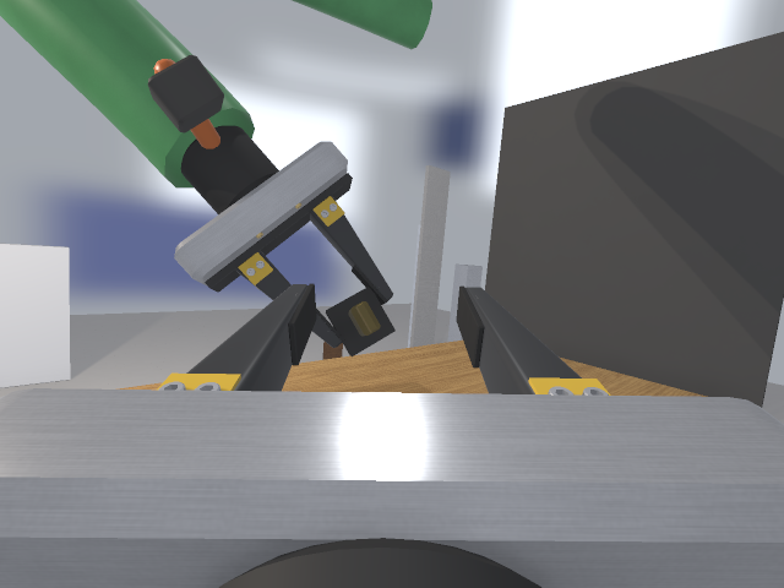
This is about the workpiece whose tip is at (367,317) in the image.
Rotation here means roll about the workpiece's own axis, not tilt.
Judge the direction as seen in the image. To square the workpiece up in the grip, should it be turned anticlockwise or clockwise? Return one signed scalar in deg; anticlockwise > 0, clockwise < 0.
12

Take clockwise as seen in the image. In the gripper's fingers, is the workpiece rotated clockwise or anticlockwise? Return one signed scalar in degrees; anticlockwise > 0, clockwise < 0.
-12

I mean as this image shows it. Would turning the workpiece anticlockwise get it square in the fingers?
yes

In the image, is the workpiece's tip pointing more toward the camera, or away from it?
toward
